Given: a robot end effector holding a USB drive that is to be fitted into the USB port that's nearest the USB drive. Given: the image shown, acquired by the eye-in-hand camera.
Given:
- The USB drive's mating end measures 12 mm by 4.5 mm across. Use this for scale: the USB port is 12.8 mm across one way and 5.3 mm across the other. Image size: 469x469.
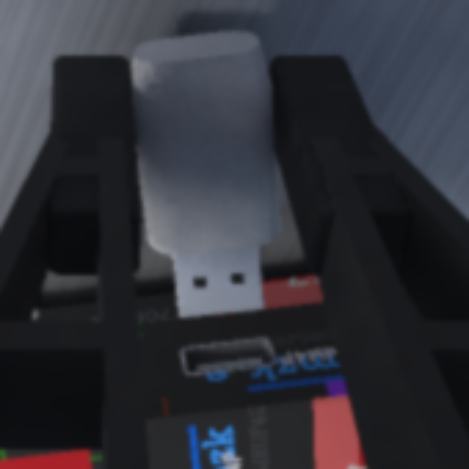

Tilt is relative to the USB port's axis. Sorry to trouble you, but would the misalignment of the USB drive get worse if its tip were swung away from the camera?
No
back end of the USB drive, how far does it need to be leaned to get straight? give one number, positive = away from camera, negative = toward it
-3°
